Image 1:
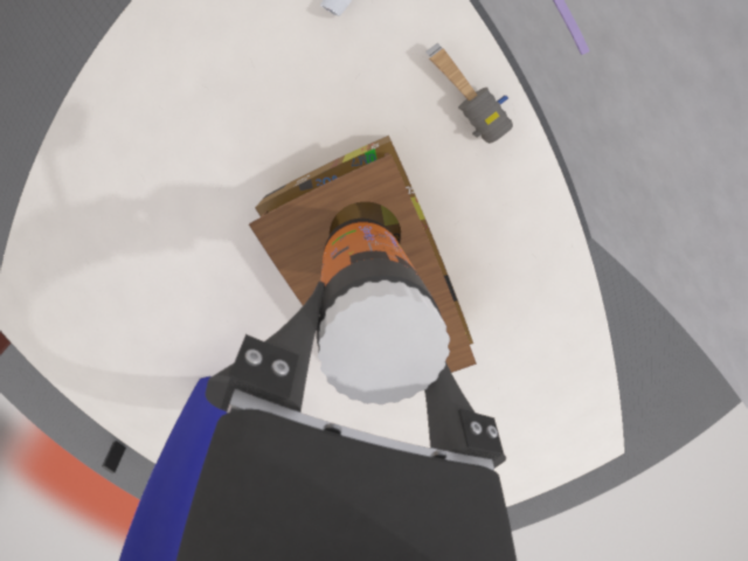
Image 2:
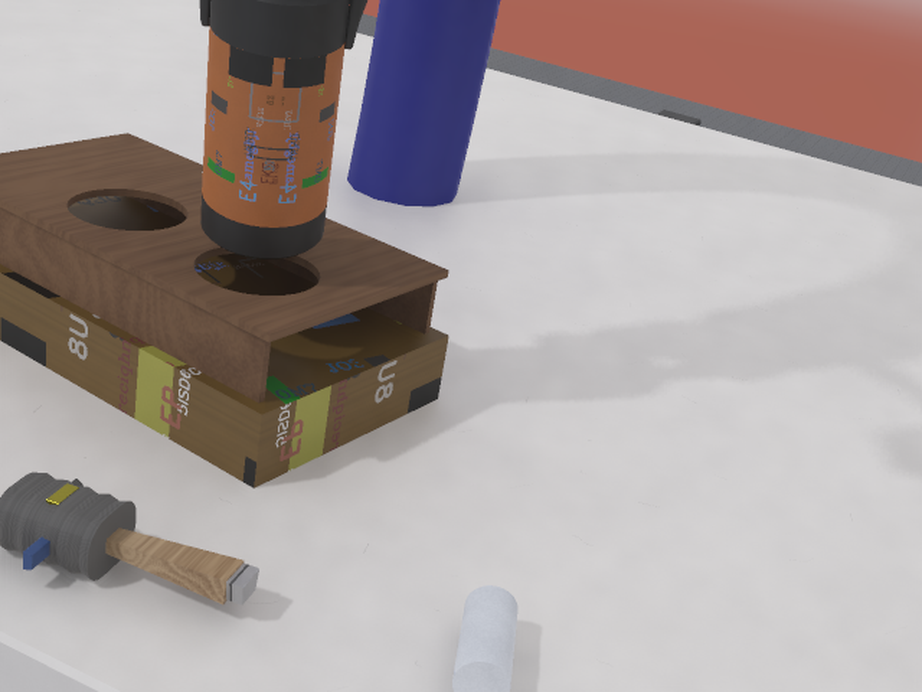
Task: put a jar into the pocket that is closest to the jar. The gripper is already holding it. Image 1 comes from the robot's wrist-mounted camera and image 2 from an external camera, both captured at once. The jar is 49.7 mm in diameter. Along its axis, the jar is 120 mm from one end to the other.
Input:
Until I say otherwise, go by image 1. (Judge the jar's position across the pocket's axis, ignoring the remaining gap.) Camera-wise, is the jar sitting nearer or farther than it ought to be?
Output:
farther
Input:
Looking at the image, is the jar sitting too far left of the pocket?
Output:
Yes
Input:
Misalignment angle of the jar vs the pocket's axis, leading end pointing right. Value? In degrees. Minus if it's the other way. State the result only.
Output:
-5
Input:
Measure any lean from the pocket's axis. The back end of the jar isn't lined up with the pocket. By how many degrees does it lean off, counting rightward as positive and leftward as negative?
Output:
+5°
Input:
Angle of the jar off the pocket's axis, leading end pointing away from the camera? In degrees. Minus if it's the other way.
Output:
10
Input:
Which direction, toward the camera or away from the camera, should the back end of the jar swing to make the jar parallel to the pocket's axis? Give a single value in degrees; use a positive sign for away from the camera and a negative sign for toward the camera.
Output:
10
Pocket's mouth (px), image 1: [365, 235]
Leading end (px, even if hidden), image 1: [360, 253]
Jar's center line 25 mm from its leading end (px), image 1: [363, 265]
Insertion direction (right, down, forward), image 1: [-0.01, -0.53, 0.85]
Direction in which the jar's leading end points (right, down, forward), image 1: [-0.11, -0.37, 0.92]
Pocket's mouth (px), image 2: [257, 269]
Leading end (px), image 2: [262, 228]
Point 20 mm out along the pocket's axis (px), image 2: [262, 224]
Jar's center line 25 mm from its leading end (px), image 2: [266, 175]
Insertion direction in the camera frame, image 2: [-0.17, 0.90, 0.41]
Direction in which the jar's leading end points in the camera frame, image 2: [-0.17, 0.79, 0.58]
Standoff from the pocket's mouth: 0.016 m
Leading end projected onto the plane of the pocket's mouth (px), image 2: [258, 263]
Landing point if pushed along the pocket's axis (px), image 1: [361, 243]
